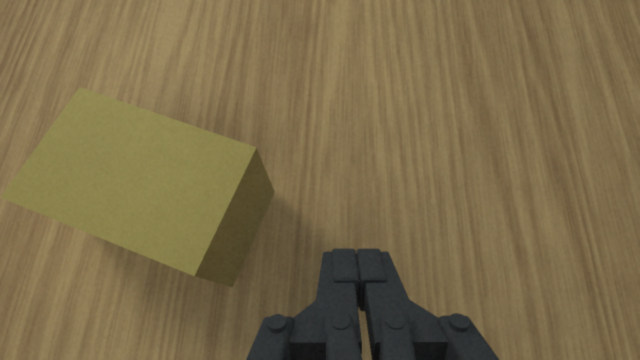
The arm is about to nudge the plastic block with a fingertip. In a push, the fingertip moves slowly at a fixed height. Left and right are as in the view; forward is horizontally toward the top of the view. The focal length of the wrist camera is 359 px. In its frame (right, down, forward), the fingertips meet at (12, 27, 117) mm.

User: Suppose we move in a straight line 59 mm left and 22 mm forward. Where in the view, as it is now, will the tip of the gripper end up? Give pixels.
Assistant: (186, 200)

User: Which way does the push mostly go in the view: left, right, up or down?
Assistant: left

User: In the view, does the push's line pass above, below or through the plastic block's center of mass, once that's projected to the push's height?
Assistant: Through it

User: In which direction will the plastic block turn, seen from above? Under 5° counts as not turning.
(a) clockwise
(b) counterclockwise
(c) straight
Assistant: c

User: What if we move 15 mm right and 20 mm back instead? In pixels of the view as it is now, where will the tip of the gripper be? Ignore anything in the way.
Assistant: (407, 329)

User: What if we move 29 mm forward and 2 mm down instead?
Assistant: (352, 181)

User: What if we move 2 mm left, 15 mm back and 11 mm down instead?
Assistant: (348, 312)

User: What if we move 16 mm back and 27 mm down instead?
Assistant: (351, 316)

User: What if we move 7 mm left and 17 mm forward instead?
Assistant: (334, 213)

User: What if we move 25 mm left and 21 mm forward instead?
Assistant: (282, 202)

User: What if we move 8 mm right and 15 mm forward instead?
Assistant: (378, 218)
